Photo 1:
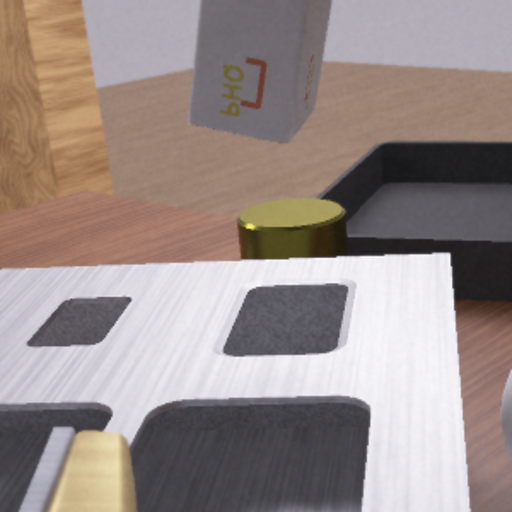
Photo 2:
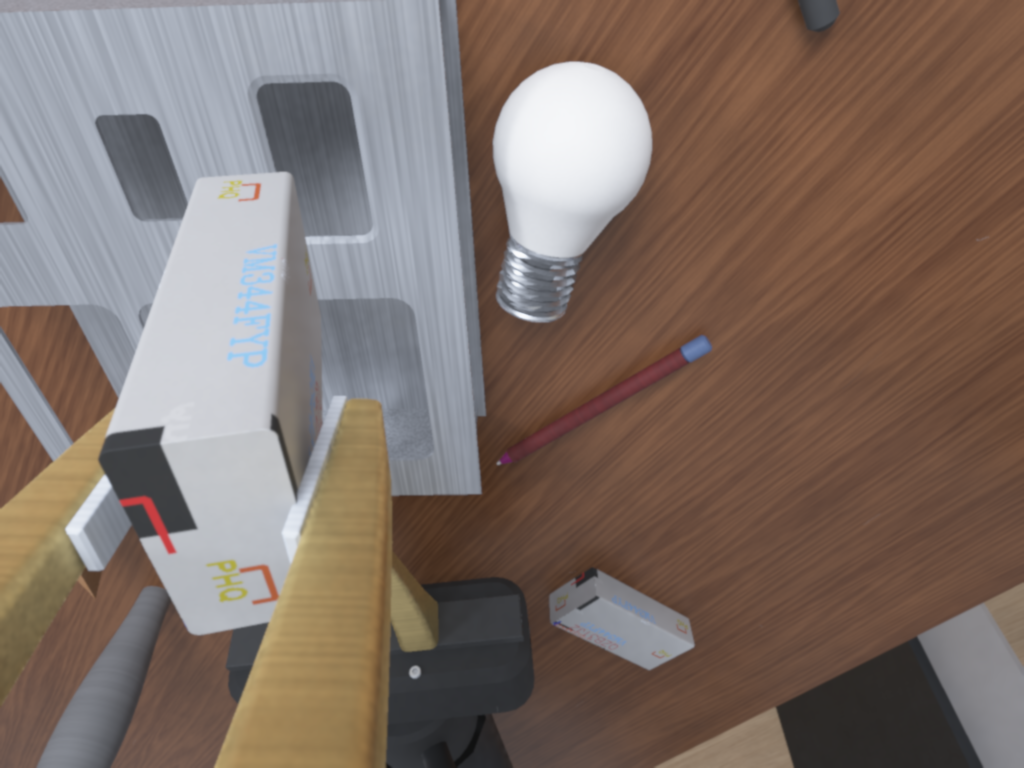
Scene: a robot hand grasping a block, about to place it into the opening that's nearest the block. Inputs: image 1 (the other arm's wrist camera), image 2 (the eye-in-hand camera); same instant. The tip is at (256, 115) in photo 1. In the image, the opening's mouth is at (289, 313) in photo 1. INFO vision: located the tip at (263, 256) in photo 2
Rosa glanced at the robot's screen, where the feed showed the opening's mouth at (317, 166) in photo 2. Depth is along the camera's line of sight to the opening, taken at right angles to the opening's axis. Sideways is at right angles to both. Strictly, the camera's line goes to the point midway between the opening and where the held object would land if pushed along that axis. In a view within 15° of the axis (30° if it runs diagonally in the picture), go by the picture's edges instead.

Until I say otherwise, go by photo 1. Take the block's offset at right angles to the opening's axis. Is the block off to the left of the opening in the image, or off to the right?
It's off to the left.

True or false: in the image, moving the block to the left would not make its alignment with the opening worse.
False

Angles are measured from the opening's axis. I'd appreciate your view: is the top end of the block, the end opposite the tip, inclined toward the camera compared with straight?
Yes

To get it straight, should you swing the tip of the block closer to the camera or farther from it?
closer

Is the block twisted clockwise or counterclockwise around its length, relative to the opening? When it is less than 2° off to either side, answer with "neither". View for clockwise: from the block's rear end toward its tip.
Clockwise

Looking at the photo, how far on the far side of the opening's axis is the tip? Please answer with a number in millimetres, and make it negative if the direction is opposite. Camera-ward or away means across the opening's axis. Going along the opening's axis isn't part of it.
-3.1

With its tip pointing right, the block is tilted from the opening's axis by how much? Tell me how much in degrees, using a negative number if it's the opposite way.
-13

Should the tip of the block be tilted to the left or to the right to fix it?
The tip should be tilted to the right.
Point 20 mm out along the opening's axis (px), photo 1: (281, 225)
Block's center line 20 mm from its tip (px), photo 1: (270, 9)
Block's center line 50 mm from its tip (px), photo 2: (246, 398)
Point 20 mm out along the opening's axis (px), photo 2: (298, 196)
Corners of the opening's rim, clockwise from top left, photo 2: (251, 84), (347, 81), (374, 236), (291, 238)
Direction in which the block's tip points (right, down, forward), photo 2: [-0.23, -0.61, 0.76]
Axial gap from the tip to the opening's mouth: 43.6 mm
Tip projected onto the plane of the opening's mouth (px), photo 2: (311, 179)
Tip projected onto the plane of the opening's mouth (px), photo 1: (276, 320)

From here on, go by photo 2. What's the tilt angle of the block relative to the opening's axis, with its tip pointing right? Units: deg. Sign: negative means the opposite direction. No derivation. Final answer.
-10
